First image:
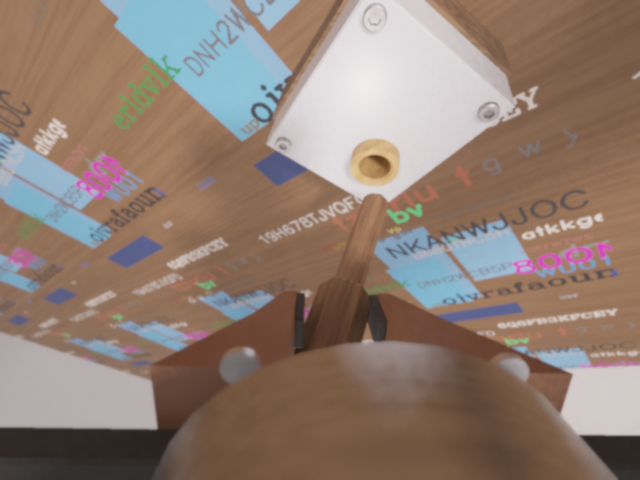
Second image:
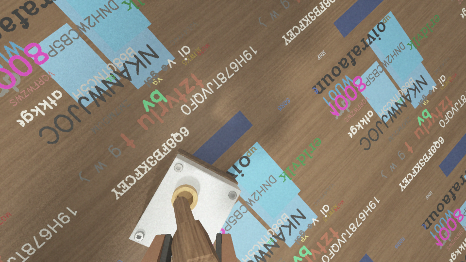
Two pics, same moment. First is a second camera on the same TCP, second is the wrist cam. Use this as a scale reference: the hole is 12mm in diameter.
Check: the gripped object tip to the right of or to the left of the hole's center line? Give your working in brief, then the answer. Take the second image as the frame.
Leading end at (180, 202), hole at (184, 200)
Gap along the axis ≈ 12.5 mm
Pushed straight in, it lands at (181, 195)
Its miss has a component of 3.6 px to the left
Scale that way ≈ 1.44 px/mm
Offset = 3.6 / 1.44 = 2.5 mm
Answer: left
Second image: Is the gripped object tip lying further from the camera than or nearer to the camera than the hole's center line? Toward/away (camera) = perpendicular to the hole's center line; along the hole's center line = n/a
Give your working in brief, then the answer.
The second image: leading end at (180, 202), hole at (184, 200)
The first image: leading end at (376, 200), hole at (374, 169)
Let g be the gap along the axis, d the offset away from the second image's camera, and s the offset to the right in the second image
s ≈ -2.5 mm
In the second image it looks 1.9 mm out along the axis: 0.36 g + 0.93 d + 0.02 s = 1.9
In the first image it looks 10.9 mm out along the axis: 0.67 g - 0.72 d - 0.19 s = 10.9
Solving: g = 12.6 mm, d = -2.8 mm
Answer: nearer
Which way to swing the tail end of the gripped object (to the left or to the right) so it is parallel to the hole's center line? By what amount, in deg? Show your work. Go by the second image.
Leading end at (180, 202)
50 mm back along its center line: (193, 252)
If it were straight, that would be at (171, 255)
The difference has a component of 22.1 px to the right
At about 2.61 px/mm, that's 22.1 / 2.61 = 8.5 mm
Its tail end leans asin(8.5 / 50) = 10° that way, so its leading end points to the left
Answer: left, 10 degrees
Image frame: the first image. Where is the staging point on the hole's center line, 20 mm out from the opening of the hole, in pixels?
(370, 209)
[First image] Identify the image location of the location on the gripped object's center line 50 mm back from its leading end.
(335, 325)
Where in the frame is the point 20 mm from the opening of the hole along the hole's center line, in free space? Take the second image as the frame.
(183, 212)
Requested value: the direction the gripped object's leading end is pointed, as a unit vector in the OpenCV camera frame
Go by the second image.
[-0.35, -0.01, 0.94]
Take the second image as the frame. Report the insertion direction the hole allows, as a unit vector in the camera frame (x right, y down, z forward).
[-0.18, -0.01, 0.98]
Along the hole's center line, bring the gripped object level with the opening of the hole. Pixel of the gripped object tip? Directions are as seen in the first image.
(378, 175)
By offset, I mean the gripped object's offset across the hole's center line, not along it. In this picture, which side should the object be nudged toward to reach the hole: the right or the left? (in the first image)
It should be nudged toward the left.
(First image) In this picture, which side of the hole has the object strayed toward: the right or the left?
It has strayed toward the right.
